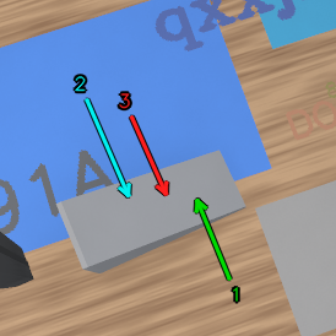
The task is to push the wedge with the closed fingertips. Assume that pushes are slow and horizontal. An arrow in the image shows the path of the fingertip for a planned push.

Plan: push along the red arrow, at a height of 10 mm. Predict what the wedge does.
It slides, and turns clockwise by about 25° (seen from above).
